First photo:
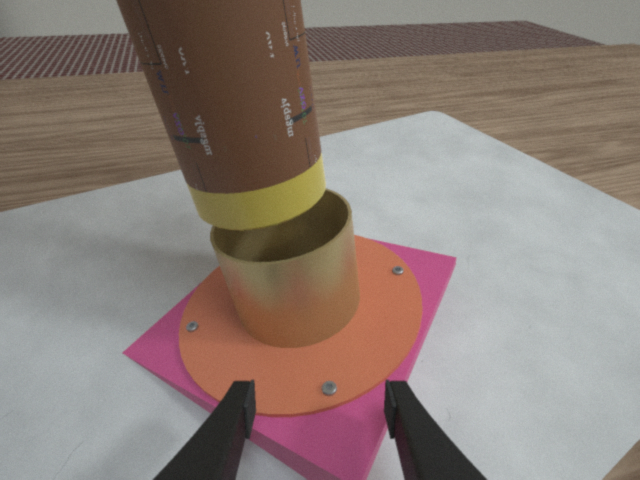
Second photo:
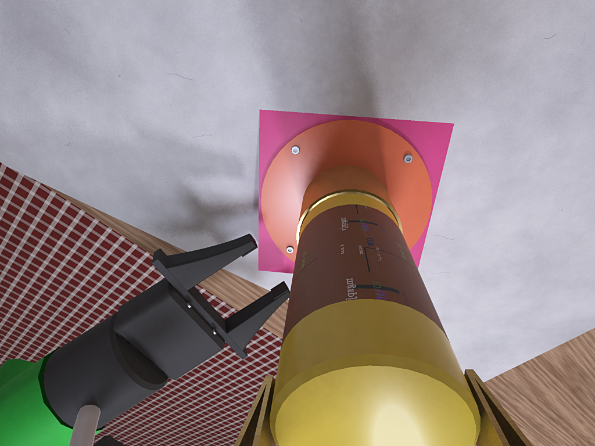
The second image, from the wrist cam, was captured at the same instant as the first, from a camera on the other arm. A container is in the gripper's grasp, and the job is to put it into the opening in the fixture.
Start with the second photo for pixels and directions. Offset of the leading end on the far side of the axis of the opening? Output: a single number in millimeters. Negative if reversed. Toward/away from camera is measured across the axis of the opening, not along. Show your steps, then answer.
The second photo: leading end at (348, 238), opening at (348, 238)
The first photo: leading end at (262, 195), opening at (280, 218)
Let g be the gap along the axis, d the offset away from the second photo's camera, and s the offset to the right in the second photo
s ≈ -0.1 mm
In the second photo it looks 0.1 mm out along the axis: 0.47 g + 0.88 d = 0.1
In the first photo it looks 12.6 mm out along the axis: 0.86 g - 0.25 d + 0.45 s = 12.6
Solving: g = 12.8 mm, d = -6.7 mm
Final answer: -6.7
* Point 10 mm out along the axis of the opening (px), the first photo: (276, 201)
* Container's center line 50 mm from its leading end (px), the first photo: (234, 86)
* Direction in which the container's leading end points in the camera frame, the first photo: [0.13, 0.81, 0.58]
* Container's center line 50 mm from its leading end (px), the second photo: (354, 286)
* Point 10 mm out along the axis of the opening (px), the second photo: (349, 246)
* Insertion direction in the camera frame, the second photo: [0.08, -0.42, 0.90]
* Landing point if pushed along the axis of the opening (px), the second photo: (347, 229)
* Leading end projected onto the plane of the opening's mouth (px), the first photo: (268, 218)
